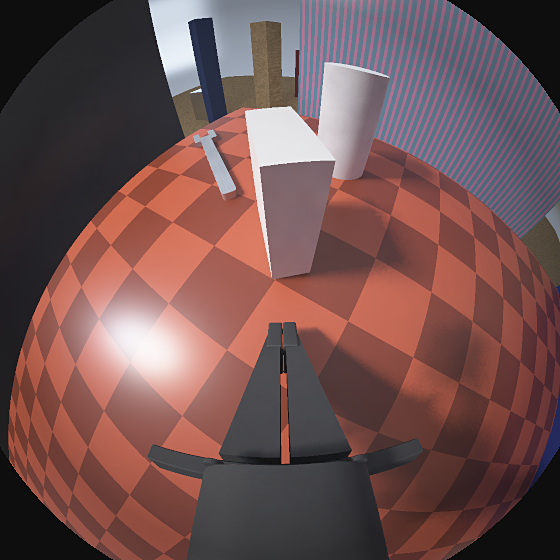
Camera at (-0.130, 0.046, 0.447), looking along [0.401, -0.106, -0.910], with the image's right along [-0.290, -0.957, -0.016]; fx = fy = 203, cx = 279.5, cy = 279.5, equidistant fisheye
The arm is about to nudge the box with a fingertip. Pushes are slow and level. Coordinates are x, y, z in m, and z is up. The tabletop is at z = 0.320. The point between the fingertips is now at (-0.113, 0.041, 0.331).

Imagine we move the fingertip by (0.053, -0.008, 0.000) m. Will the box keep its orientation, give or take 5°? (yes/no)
no
